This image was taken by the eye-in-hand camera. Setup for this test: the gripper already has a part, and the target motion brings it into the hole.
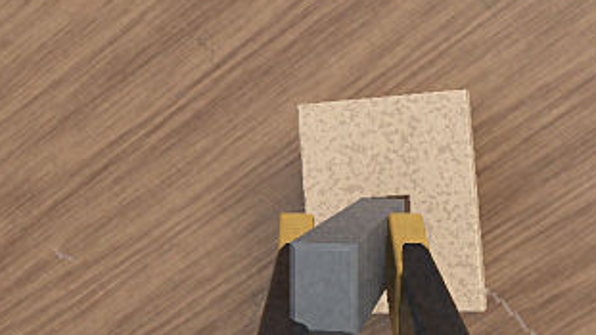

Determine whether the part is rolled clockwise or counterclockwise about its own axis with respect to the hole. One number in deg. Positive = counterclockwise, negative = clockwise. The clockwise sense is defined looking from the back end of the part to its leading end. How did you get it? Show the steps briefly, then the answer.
Across its leading end, its midline runs from (365, 227) to (400, 228)
Matched to the hole, that would run from (365, 228) to (400, 226)
So it's rolled about 5° clockwise
=> -5
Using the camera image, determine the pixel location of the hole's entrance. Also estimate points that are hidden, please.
(386, 229)
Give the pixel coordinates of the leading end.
(382, 227)
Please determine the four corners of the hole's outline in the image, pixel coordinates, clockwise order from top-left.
(360, 198), (408, 195), (414, 261), (365, 263)
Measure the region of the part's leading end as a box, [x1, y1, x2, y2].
[365, 201, 400, 253]
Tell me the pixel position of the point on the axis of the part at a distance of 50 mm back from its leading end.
(343, 269)
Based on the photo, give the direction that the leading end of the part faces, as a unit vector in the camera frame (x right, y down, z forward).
[0.20, 0.01, 0.98]
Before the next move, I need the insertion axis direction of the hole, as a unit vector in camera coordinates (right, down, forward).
[0.30, 0.02, 0.95]
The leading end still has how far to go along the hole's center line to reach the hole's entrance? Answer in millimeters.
Unclear from nearly end-on: about 1 to 20 mm. A side view would settle it.
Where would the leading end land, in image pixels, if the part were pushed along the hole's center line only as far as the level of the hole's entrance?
(386, 225)
